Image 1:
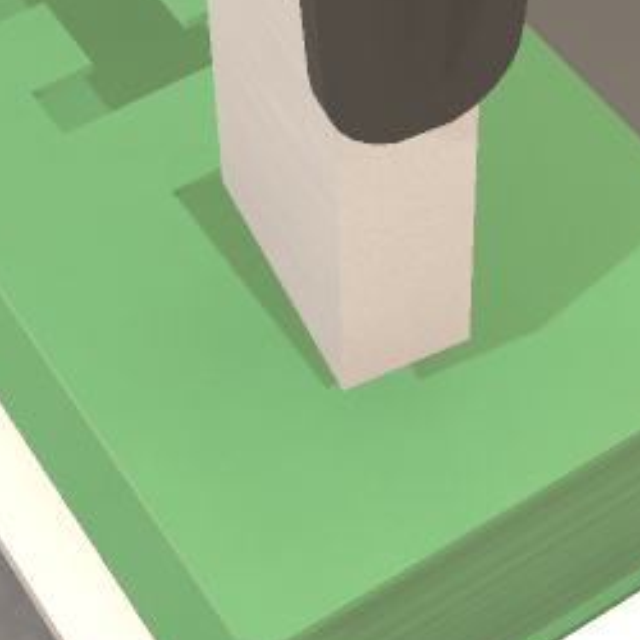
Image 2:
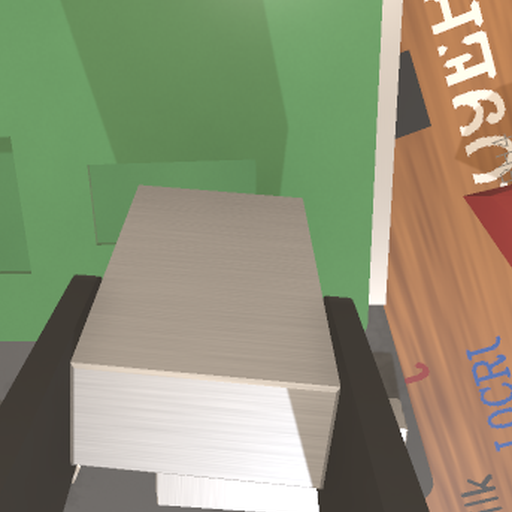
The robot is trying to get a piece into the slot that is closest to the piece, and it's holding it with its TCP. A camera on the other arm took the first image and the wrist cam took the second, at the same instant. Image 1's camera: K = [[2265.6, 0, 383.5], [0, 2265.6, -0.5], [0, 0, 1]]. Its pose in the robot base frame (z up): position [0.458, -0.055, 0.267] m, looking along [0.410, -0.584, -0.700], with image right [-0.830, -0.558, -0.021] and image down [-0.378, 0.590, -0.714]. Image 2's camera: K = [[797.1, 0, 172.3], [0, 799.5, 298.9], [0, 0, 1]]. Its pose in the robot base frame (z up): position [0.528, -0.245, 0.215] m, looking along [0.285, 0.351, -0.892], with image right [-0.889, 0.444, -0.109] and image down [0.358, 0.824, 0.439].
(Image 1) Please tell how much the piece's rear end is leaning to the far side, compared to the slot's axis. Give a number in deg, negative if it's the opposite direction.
-1
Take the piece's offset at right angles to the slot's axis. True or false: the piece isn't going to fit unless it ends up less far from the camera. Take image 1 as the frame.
False
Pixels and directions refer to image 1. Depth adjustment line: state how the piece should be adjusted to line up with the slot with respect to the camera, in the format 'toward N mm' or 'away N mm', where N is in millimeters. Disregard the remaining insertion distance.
away 10.2 mm
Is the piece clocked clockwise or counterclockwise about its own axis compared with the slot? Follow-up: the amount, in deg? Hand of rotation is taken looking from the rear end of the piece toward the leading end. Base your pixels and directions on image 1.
7 degrees clockwise
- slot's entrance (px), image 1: (311, 252)
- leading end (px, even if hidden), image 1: (342, 260)
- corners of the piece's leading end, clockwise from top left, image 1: (228, 186), (339, 144), (462, 339), (345, 388)
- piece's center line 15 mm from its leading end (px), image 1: (340, 180)
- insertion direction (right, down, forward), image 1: [0.02, 0.71, 0.70]
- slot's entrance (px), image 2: (173, 203)
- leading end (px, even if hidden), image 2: (217, 226)
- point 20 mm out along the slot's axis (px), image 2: (162, 236)
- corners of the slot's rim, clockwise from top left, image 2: (87, 164), (255, 159), (257, 242), (96, 245)
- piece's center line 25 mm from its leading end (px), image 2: (213, 274)
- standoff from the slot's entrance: 10.5 mm
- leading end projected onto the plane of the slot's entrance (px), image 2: (220, 210)
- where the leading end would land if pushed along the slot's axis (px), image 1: (344, 314)
